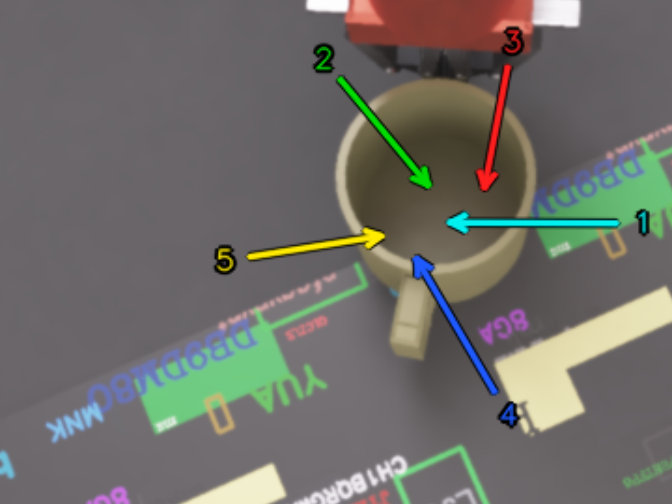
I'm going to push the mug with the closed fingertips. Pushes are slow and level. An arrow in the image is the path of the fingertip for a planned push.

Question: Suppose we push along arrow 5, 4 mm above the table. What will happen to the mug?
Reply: It slides along with almost no turn.
